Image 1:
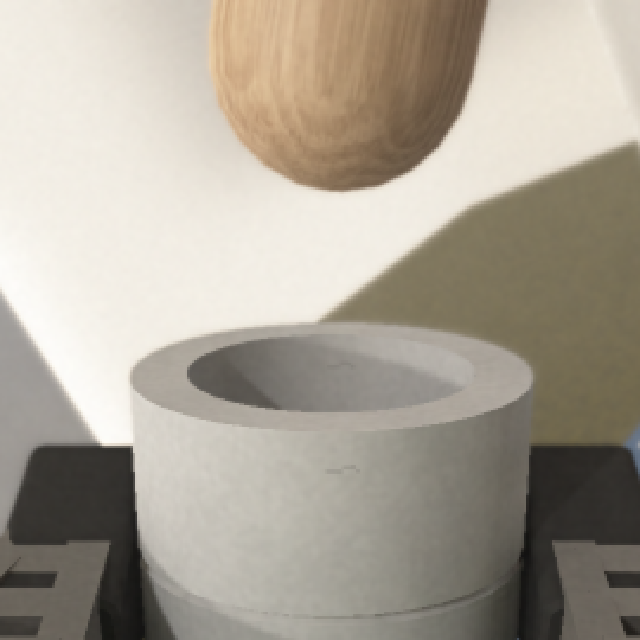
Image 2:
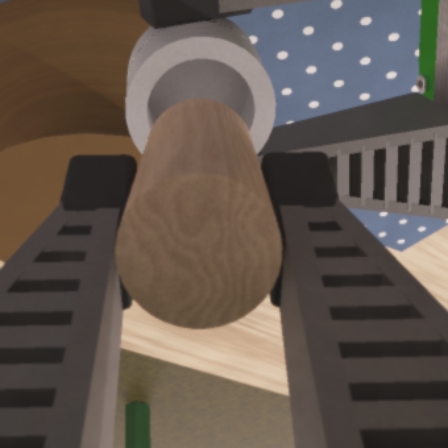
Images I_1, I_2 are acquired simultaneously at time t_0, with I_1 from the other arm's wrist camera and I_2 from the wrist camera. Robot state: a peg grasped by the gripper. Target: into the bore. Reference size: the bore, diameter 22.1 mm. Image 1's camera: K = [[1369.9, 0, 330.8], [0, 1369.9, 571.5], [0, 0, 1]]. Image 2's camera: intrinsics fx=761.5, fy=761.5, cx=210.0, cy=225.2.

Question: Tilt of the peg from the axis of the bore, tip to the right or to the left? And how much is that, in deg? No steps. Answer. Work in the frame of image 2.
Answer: 2° right
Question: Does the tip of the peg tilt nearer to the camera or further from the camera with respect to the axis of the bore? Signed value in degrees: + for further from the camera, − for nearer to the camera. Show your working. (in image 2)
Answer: If it were straight, the peg would be seen about 22° from end-on
It's seen about 12° from end-on
Its tail end leans 22 - 12 = 10° nearer to the camera, so its tip points further from the camera
=> 10
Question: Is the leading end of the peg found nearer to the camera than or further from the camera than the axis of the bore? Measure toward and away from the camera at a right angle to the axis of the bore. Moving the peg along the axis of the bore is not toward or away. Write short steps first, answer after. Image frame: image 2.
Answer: Image 2: tip at (199, 141), bore at (201, 111)
Image 1: tip at (319, 187), bore at (331, 369)
Let g be the gap along the axis, d the offset away from image 2's camera, and s the offset to the right in image 2
s ≈ -1.3 mm
In image 2 it looks 5.3 mm out along the axis: 0.34 g + 0.94 d + 0.01 s = 5.3
In image 1 it looks 13.3 mm out along the axis: 0.96 g - 0.02 d - 0.27 s = 13.3
Solving: g = 13.5 mm, d = 0.8 mm
=> Further
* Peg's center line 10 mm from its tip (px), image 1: (343, 43)
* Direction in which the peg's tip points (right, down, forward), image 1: [-0.17, 0.92, 0.35]
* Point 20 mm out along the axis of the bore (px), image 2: (208, 149)
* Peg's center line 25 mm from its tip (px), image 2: (199, 174)
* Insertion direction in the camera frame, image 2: [-0.08, -0.47, 0.88]
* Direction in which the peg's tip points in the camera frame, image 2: [-0.01, -0.32, 0.95]
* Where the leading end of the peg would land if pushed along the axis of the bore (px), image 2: (195, 116)
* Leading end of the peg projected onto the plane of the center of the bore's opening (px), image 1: (320, 365)
